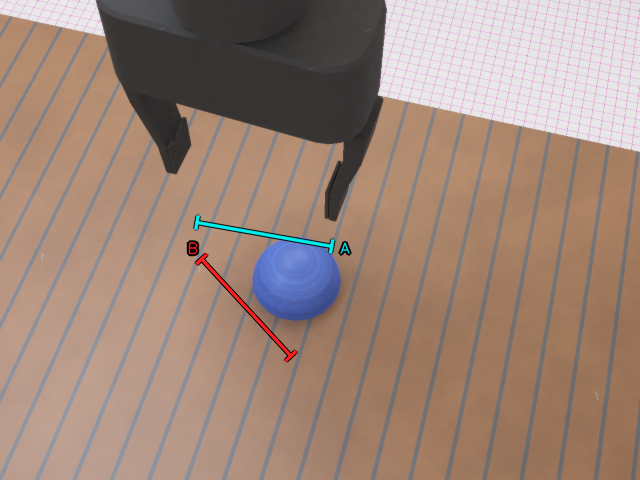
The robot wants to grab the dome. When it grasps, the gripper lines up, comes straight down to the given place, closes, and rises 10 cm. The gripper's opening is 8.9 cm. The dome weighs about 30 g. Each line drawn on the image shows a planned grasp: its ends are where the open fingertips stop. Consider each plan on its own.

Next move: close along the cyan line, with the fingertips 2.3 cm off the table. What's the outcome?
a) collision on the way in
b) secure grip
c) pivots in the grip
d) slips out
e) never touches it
d

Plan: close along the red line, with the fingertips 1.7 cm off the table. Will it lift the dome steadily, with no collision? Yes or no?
No

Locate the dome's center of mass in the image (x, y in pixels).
[296, 272]
